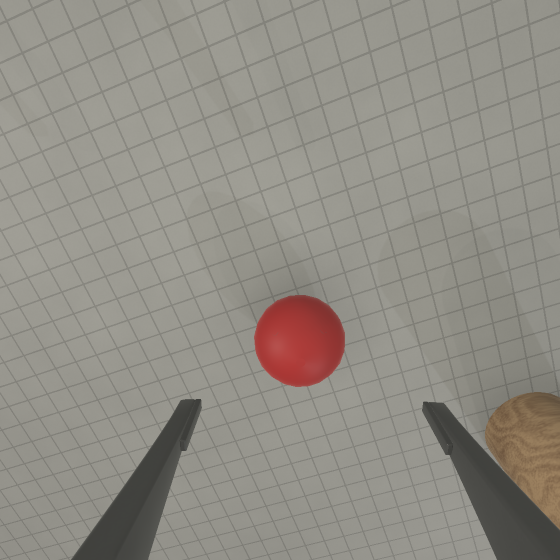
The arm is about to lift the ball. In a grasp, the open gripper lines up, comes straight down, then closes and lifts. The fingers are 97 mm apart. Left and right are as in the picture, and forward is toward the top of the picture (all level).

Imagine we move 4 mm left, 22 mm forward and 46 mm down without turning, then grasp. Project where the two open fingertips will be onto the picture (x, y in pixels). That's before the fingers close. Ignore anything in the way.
(210, 317) and (389, 318)

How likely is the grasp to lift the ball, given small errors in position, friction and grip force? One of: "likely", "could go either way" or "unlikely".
unlikely

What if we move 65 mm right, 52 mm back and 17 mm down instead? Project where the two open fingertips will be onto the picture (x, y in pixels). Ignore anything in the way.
(338, 471) and (526, 474)

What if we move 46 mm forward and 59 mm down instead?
(220, 267) and (395, 268)

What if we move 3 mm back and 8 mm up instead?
(197, 421) and (428, 424)

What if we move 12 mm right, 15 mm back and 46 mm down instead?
(241, 376) and (412, 378)
